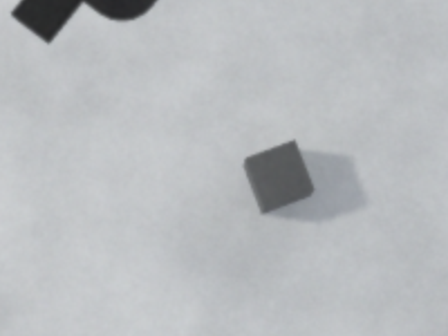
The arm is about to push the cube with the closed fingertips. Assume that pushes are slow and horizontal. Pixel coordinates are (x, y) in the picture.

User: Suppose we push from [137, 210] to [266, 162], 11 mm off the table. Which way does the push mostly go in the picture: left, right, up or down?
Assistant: right

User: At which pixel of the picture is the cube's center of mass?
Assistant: [278, 177]

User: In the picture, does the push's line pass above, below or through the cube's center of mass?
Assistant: Above it

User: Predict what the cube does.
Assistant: It slides, and turns clockwise by about 50° (seen from above).
